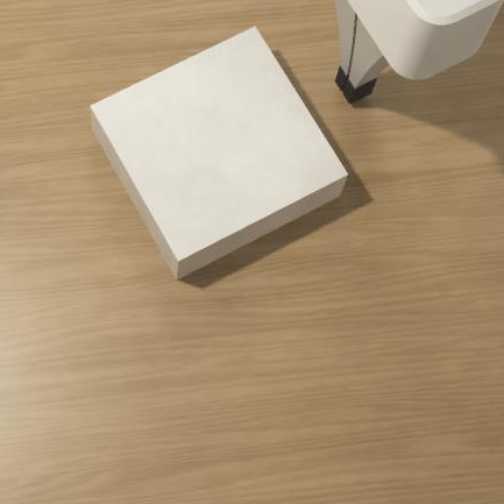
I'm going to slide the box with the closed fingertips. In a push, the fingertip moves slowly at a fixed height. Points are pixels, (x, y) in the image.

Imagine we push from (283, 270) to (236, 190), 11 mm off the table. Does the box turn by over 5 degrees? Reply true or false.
false
